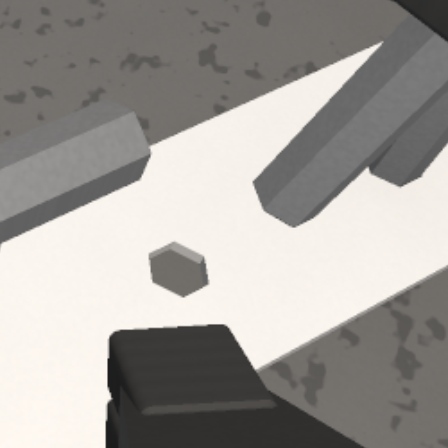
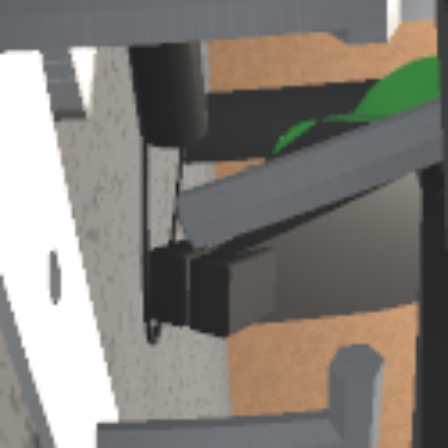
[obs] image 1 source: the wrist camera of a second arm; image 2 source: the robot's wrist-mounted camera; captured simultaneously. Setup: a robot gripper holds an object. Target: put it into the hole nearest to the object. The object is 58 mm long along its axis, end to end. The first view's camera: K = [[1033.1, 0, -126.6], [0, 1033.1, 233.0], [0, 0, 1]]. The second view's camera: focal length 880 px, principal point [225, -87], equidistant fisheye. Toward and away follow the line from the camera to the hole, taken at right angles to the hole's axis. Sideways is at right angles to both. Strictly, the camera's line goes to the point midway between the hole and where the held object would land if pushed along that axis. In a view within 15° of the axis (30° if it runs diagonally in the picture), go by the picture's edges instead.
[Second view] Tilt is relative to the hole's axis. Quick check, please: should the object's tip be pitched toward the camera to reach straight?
Yes

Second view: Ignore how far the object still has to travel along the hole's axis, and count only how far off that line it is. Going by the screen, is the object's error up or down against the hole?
The error is up on the screen.

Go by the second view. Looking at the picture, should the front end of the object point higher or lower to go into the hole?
higher

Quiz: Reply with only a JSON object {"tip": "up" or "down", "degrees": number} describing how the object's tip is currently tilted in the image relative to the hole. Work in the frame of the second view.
{"tip": "down", "degrees": 14}
